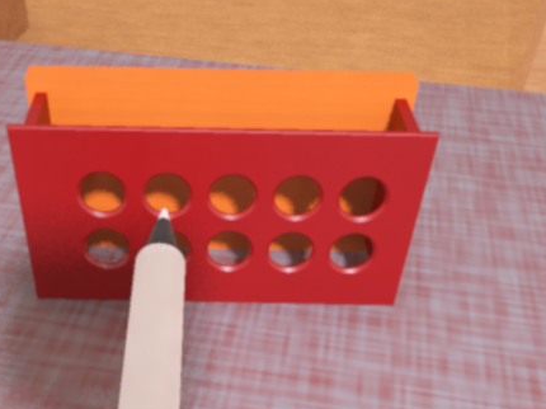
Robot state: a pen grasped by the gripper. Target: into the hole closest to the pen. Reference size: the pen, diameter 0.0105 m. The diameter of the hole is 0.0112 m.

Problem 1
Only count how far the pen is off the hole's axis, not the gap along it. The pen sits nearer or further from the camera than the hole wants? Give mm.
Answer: Nearer, 2.5 mm.

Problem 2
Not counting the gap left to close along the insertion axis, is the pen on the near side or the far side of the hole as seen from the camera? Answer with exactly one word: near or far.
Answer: near
